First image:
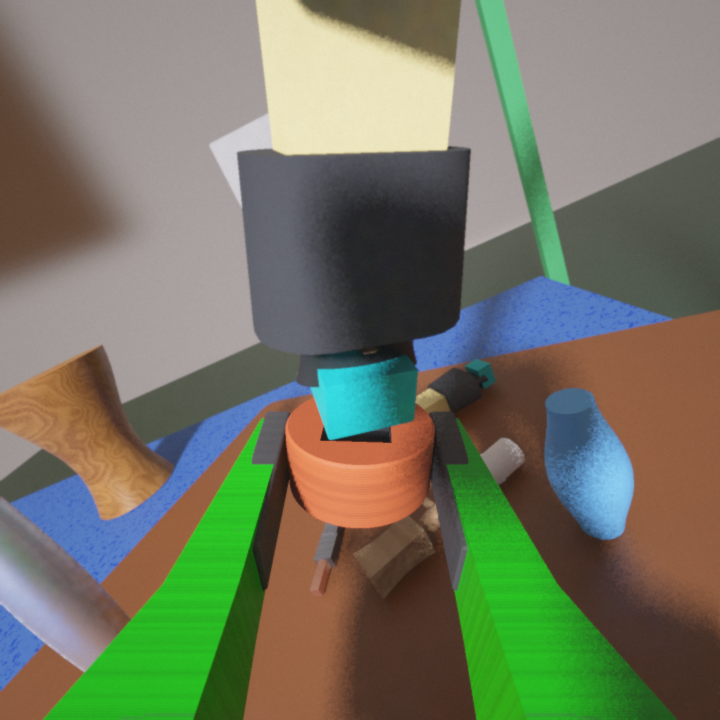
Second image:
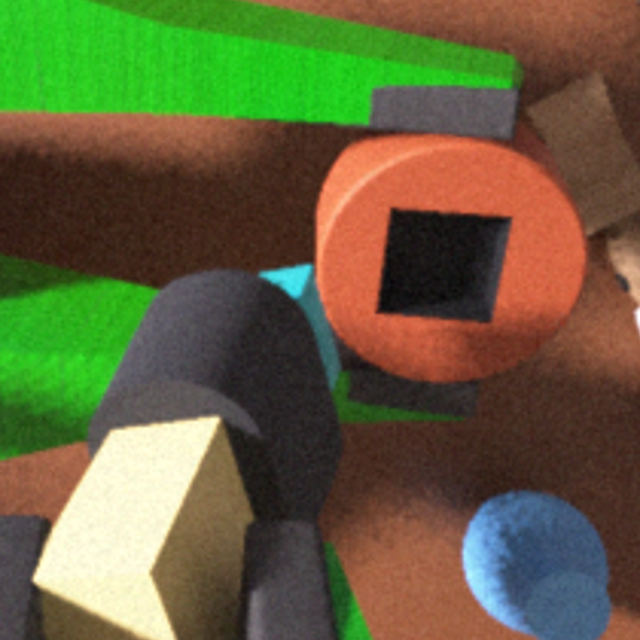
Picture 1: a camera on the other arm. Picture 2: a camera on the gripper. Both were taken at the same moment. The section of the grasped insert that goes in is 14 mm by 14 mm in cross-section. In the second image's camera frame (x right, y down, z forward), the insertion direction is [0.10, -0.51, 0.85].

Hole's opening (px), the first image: (357, 422)
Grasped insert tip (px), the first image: (359, 405)
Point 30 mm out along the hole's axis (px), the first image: (358, 299)
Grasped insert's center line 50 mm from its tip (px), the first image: (353, 16)
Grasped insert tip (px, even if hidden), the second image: (273, 322)
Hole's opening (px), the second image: (442, 266)
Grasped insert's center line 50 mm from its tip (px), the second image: (158, 581)
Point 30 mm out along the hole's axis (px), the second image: (465, 385)
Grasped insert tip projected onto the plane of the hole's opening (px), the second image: (277, 262)
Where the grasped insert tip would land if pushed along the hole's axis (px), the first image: (358, 484)
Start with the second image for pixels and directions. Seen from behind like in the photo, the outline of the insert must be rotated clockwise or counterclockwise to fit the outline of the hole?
clockwise
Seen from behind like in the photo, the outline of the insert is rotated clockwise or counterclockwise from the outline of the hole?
counterclockwise
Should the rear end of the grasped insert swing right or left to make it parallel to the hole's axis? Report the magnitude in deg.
Right, 9 degrees
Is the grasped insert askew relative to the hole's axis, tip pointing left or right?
Right
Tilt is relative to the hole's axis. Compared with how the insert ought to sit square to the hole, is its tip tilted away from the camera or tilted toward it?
Away from the camera
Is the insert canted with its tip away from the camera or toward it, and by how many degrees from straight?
Tip away from the camera, 2°
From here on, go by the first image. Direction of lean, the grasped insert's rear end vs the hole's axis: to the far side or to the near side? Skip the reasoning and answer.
Near side
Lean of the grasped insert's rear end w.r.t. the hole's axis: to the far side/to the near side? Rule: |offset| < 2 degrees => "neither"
Near side
